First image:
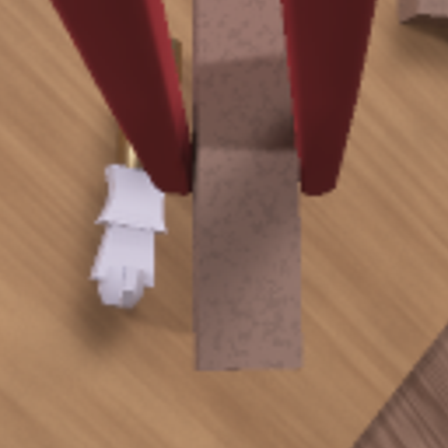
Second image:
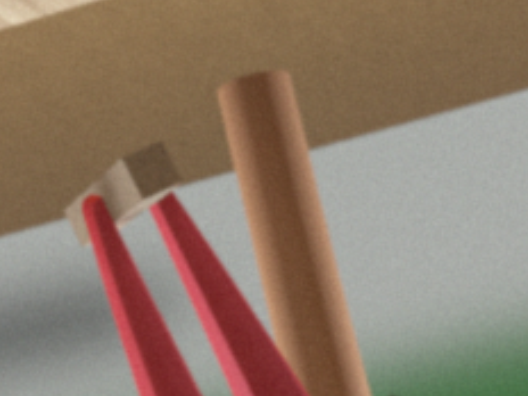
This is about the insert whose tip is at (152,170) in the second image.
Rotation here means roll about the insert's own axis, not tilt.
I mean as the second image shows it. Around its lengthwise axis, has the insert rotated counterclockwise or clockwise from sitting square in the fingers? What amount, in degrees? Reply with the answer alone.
clockwise, 12 deg
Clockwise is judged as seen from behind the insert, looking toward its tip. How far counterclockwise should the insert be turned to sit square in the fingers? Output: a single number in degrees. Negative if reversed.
-12
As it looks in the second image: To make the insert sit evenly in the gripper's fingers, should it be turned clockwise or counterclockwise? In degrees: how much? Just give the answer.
counterclockwise, 12 deg
